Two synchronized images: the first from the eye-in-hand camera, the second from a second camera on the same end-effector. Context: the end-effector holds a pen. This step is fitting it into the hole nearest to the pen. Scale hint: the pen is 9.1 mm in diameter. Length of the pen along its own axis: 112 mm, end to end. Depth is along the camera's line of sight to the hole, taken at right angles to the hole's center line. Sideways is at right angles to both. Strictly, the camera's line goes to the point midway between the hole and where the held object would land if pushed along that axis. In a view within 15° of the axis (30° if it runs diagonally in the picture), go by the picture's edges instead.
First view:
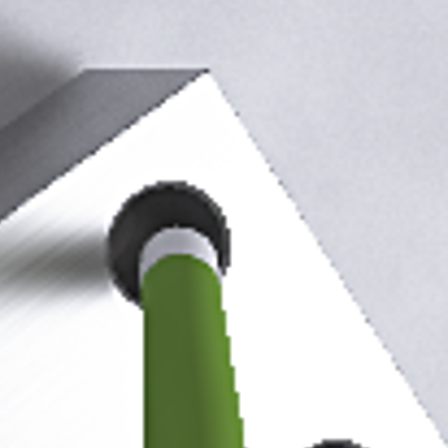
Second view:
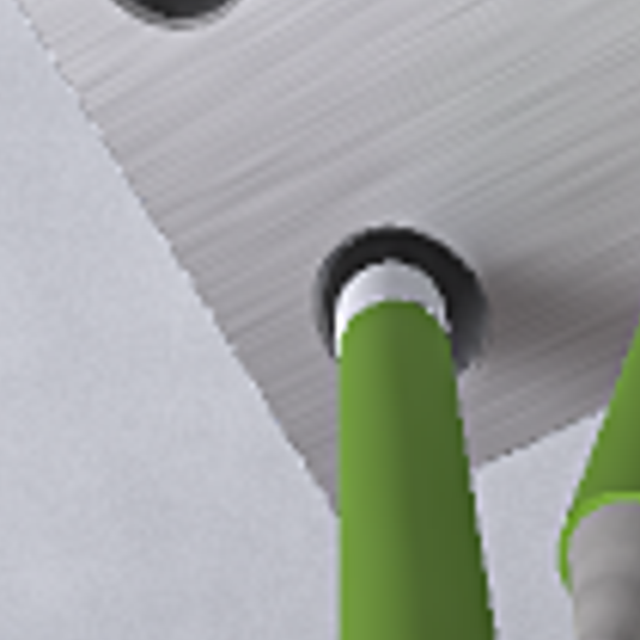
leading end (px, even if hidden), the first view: [178, 263]
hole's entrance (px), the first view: [169, 247]
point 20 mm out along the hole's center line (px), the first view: [228, 265]
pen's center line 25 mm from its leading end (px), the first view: [184, 337]
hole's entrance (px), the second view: [401, 314]
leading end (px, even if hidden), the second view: [390, 313]
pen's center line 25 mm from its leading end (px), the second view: [399, 417]
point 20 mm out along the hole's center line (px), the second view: [330, 435]
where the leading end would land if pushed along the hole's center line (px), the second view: [399, 298]
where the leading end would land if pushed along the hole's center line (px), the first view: [170, 260]
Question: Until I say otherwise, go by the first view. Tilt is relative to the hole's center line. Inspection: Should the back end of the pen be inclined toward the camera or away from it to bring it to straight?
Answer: The back end should be inclined 13° away from the camera.
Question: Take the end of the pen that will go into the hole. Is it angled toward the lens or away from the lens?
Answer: Away from the lens
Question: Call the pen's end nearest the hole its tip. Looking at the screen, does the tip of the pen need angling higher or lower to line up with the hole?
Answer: Lower
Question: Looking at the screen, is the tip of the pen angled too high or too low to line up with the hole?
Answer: Too high
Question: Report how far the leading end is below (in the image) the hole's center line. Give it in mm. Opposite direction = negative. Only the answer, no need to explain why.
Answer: 1.4
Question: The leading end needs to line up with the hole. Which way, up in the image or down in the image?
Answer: up
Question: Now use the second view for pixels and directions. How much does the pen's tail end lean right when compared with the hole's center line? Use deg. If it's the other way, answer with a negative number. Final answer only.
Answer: 10
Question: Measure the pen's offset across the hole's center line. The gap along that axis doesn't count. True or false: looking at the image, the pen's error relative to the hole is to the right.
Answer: False
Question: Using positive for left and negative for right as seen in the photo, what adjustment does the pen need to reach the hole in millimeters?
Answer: -0.8 mm
